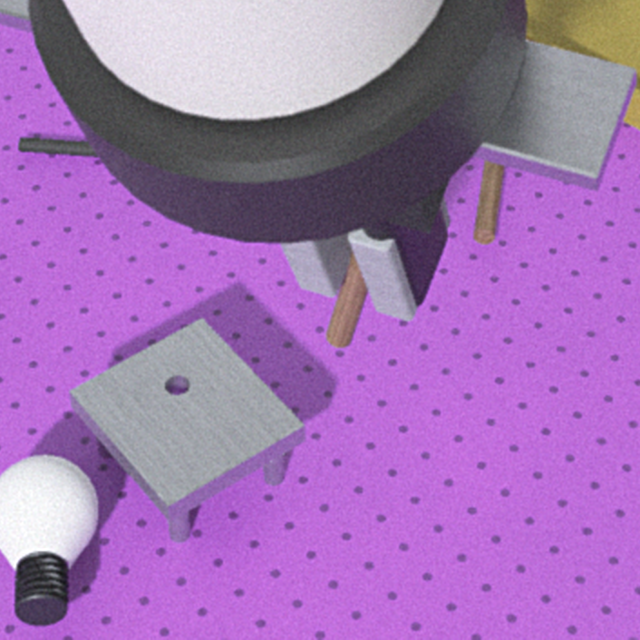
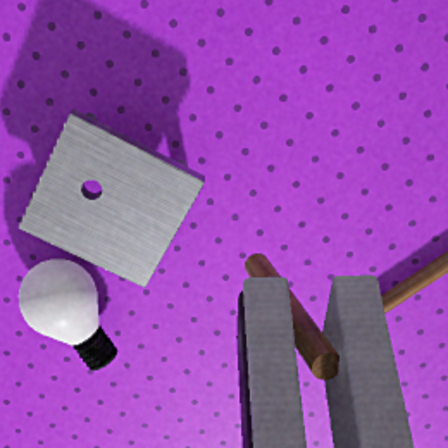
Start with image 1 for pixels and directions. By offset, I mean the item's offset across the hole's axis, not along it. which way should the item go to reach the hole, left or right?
left
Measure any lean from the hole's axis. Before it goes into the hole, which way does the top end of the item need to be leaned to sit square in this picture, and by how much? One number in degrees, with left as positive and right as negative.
10.6°
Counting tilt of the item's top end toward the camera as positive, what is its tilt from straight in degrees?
5.5°
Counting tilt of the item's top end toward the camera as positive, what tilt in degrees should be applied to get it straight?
-5.5°
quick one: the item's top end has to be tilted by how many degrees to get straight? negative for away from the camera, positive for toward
-5.5°
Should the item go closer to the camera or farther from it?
Farther
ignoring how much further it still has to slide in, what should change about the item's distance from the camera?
make it farther
